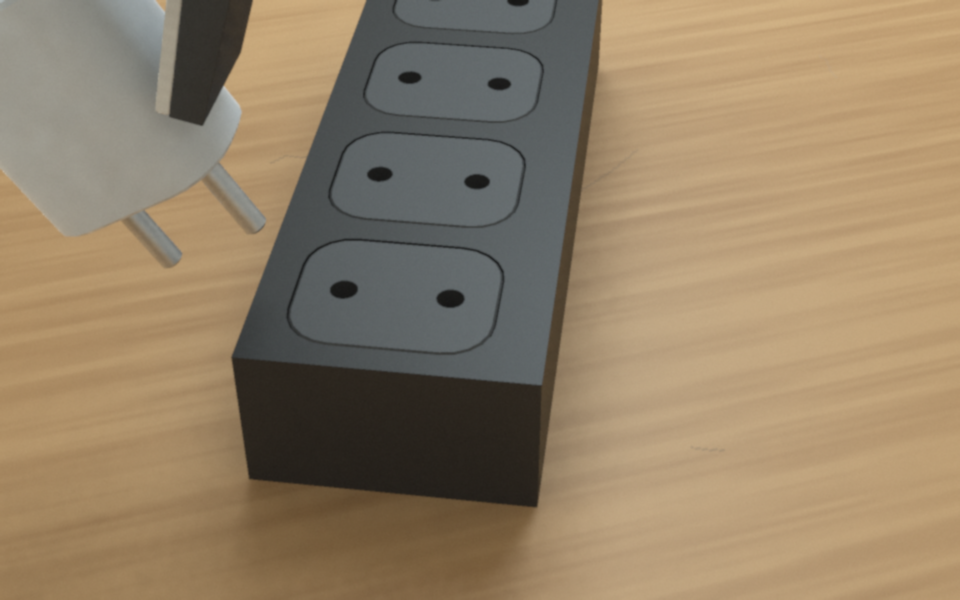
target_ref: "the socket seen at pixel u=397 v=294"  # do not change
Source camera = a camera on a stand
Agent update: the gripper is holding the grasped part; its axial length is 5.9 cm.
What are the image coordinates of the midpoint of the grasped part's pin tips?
(215, 244)
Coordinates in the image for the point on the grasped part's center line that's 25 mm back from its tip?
(125, 141)
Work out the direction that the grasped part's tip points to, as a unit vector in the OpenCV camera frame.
[0.51, 0.68, 0.53]
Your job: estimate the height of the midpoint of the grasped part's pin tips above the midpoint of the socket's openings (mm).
5.9
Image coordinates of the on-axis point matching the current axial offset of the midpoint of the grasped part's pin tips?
(395, 268)
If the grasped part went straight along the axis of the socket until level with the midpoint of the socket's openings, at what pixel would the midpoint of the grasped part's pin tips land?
(218, 270)
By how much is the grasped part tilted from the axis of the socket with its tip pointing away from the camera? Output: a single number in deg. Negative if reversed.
-7
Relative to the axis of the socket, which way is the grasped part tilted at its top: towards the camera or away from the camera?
away
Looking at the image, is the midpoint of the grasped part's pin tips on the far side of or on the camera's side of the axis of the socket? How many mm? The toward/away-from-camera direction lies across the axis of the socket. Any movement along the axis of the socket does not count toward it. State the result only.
11.2 mm to the far side
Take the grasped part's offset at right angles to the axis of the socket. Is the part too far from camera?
Yes
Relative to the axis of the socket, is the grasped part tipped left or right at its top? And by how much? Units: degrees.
30° left
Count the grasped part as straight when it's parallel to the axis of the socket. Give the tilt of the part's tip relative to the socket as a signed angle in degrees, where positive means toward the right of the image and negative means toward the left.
+30°
